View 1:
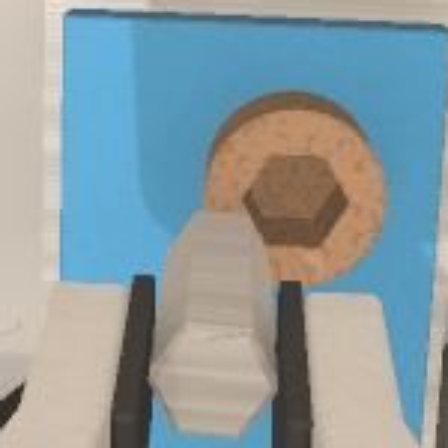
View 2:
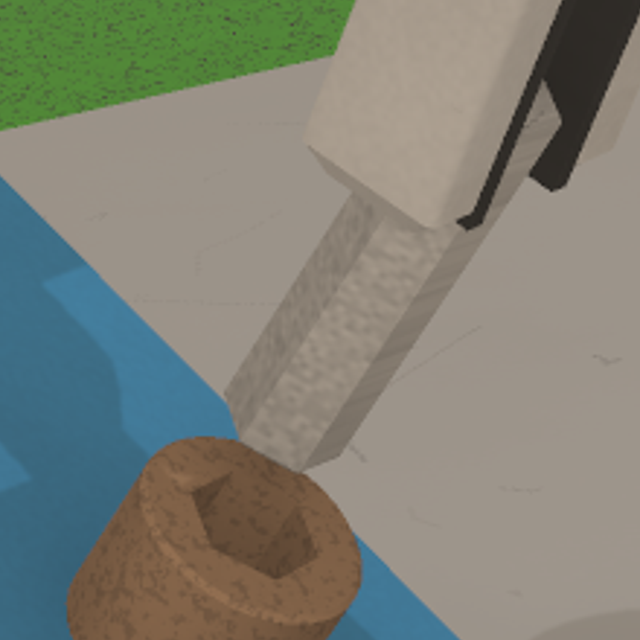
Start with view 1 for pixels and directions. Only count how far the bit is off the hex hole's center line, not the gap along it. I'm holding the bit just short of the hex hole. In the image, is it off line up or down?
down
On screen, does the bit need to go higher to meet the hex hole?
Yes
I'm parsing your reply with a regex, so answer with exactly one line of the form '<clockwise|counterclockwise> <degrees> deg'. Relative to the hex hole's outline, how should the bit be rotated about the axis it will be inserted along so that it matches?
counterclockwise 3.6 deg
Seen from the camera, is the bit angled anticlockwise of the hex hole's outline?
No
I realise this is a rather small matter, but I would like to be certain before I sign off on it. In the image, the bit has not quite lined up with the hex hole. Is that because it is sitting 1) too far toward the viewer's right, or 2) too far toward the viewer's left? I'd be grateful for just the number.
2
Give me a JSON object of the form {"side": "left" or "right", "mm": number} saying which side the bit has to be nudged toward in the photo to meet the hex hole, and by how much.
{"side": "right", "mm": 7.1}
